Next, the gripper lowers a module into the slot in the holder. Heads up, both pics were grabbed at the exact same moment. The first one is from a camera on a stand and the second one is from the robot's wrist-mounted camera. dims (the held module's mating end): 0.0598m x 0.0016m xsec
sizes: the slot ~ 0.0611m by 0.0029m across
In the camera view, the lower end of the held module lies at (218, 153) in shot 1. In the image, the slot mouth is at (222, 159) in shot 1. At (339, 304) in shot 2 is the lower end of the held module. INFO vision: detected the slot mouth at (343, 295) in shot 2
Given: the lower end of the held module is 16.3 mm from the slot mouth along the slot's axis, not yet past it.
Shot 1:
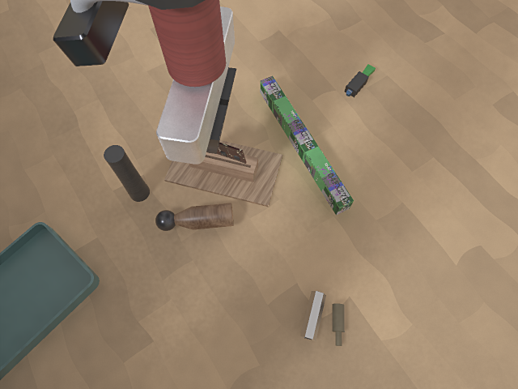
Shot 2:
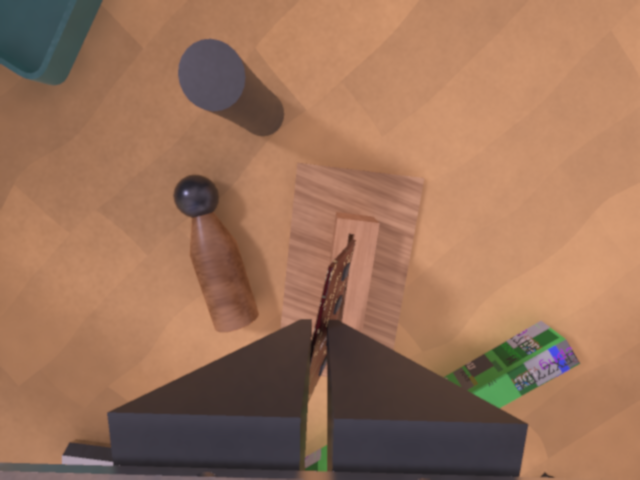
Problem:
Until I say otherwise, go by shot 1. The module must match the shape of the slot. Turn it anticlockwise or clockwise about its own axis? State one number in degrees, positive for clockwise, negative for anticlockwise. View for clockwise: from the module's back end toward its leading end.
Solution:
-5

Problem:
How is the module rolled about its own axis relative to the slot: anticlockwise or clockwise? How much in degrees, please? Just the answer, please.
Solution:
5° clockwise

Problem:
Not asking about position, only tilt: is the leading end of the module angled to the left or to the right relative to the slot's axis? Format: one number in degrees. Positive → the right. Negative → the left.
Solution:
+6

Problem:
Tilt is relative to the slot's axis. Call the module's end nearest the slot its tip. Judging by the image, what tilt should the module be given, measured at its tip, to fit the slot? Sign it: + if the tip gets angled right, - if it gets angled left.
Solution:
-6°
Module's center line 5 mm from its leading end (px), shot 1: (218, 152)
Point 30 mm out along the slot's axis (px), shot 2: (346, 322)
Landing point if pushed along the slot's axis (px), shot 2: (337, 290)
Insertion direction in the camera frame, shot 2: [0.01, -0.22, 0.98]

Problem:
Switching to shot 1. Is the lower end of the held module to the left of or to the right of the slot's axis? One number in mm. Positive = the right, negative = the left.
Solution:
-3

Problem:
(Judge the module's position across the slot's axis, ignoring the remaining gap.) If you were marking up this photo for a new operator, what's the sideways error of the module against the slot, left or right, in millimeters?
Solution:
Left, 3 mm
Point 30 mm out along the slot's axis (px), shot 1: (220, 144)
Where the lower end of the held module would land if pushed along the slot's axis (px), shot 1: (220, 161)

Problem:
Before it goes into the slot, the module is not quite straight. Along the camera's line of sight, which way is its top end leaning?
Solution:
Toward the camera

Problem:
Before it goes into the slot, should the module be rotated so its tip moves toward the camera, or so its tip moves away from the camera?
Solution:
It should be rotated so its tip moves toward the camera.

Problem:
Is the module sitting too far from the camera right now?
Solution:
No

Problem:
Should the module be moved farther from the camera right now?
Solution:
Yes
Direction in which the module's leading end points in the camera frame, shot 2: [0.26, -0.19, 0.95]
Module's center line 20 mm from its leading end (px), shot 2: (328, 323)

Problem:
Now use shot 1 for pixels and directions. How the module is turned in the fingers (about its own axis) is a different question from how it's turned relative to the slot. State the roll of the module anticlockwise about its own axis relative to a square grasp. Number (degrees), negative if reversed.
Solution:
-11

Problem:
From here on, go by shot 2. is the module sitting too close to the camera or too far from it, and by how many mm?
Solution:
too close to the camera, 3 mm

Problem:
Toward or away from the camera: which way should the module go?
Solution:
Away from the camera

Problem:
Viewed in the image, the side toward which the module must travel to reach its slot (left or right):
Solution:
Right
